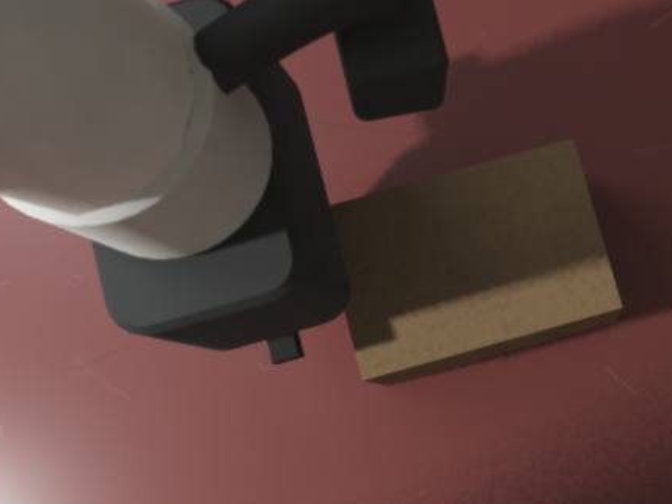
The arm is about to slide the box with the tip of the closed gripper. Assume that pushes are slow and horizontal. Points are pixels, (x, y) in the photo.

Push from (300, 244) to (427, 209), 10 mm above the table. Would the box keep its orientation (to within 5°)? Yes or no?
No
